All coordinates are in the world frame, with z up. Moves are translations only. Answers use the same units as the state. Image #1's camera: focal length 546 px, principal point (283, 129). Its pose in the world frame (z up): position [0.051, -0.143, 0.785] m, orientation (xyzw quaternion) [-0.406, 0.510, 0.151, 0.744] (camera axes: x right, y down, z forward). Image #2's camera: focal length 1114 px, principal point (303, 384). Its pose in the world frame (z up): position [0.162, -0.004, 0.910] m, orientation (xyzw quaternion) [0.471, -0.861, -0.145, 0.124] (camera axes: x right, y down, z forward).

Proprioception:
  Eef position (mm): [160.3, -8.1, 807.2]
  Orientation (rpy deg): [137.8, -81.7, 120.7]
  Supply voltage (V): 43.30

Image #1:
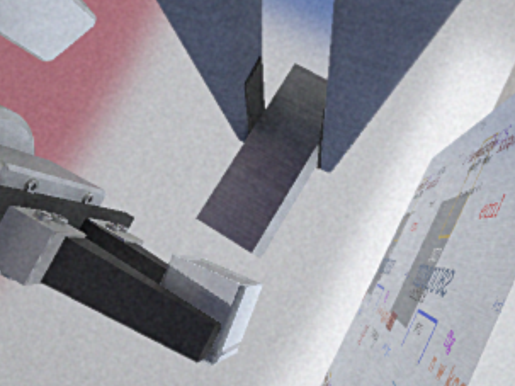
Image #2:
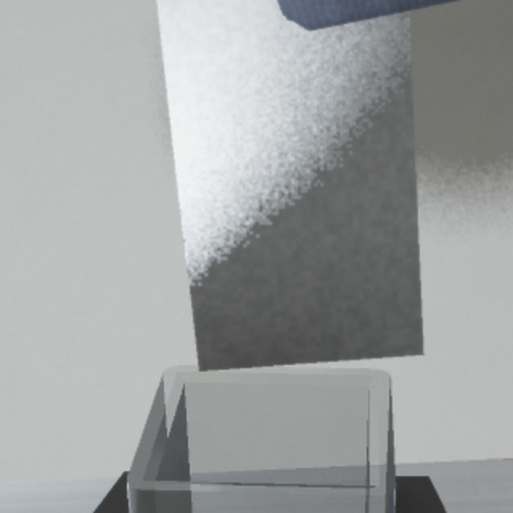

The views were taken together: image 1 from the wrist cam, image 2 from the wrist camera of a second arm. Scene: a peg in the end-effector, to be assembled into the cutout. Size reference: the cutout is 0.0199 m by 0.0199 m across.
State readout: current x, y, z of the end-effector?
[160.3, -8.1, 807.2]
